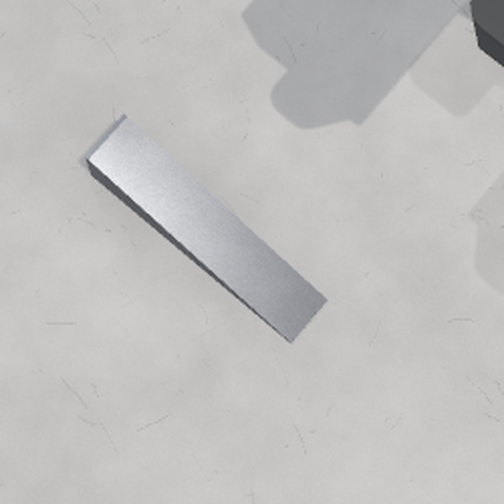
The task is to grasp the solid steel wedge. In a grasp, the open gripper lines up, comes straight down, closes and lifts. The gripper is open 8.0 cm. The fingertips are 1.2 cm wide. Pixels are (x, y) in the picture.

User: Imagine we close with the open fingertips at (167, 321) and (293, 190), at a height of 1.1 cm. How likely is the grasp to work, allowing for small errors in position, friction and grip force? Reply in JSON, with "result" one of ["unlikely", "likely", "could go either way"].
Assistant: {"result": "could go either way"}
